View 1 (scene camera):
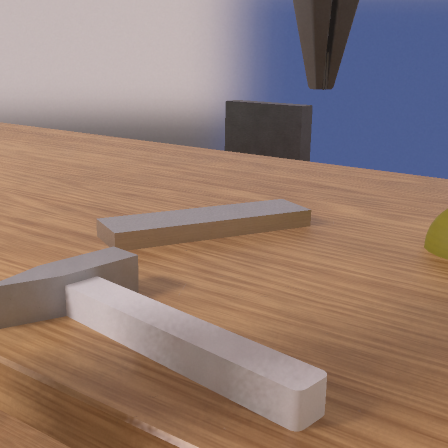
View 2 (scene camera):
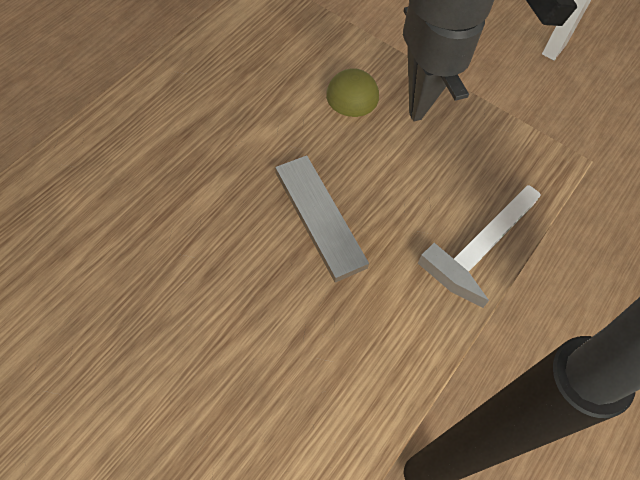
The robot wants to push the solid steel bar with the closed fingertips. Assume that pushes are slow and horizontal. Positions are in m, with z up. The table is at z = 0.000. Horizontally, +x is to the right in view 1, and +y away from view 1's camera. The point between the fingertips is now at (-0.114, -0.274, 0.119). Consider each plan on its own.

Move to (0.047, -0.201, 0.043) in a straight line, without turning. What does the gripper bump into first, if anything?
Nothing

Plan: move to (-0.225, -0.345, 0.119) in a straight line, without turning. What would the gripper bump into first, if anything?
Nothing

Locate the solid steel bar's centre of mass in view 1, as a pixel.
(207, 222)

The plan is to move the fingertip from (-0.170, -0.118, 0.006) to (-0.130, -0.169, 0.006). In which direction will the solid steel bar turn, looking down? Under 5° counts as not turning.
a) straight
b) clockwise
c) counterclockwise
b

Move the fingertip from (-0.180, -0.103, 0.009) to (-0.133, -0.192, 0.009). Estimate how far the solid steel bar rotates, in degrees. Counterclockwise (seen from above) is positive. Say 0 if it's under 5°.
-40

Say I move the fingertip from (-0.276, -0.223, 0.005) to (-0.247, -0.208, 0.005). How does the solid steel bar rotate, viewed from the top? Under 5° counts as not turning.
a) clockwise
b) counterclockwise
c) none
c

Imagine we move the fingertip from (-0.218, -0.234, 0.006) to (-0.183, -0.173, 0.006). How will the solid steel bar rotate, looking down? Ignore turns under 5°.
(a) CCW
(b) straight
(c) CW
c

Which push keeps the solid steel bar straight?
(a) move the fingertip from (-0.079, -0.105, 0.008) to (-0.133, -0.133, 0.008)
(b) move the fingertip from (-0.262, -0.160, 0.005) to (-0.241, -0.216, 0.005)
(a)
